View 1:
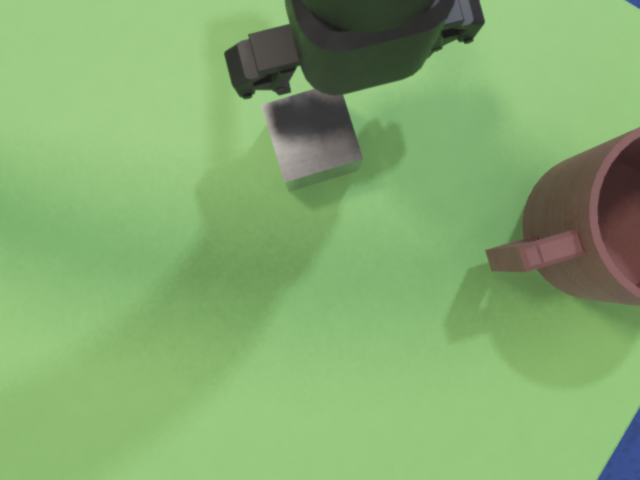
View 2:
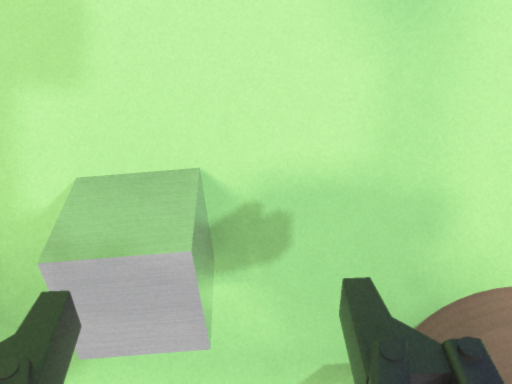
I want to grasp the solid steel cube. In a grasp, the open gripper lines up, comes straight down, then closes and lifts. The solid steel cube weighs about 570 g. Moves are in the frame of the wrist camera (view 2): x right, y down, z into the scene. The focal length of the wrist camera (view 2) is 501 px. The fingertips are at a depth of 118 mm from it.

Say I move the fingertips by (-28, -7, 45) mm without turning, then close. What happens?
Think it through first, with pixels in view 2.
Open fingertips: (38, 254) and (230, 246)
Their height above the table: 19 mm
Way in: clear.
The fingers overlap it by 22 mm from their tips.
Width at the pads: 42 mm
Once gripped, the pads press on it head-on.
Weight: about 570 g
Center of mass: (141, 260), 3 mm horizontally from the middle of where it's gripped
The pads can hold that.
Answer: It's held firmly, and lifts cleanly.

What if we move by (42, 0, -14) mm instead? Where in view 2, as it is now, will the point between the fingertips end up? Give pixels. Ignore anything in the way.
(407, 318)
